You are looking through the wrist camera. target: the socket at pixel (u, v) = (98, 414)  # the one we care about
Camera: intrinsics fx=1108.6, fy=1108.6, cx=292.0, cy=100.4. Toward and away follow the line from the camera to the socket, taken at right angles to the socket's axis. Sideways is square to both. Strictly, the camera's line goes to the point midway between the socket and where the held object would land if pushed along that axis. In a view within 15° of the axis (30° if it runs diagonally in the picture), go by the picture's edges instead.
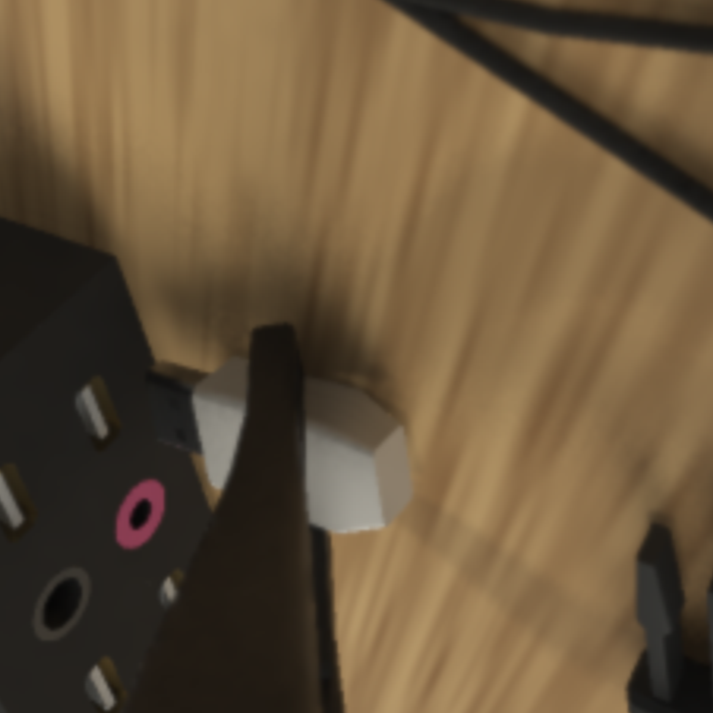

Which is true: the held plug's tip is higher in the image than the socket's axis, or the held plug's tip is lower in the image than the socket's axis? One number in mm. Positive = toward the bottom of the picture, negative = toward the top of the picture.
-4.9
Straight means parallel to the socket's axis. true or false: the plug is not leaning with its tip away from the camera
false
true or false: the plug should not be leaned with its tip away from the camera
true
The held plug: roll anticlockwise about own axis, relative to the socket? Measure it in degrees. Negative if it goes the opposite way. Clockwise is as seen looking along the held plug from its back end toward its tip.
-12.5
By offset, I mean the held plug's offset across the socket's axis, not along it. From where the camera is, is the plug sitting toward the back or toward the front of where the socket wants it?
back
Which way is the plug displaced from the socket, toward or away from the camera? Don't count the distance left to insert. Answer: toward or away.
away
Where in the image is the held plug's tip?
(161, 400)
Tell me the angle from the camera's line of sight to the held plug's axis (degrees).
48.5°
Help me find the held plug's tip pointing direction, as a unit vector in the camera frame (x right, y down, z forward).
[-0.78, -0.07, 0.62]
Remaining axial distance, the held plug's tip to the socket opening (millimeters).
5.4 mm
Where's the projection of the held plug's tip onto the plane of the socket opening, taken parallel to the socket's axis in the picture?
(132, 387)
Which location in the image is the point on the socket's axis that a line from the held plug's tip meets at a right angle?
(127, 428)
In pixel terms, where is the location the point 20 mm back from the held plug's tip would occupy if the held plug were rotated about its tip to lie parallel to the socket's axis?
(279, 451)
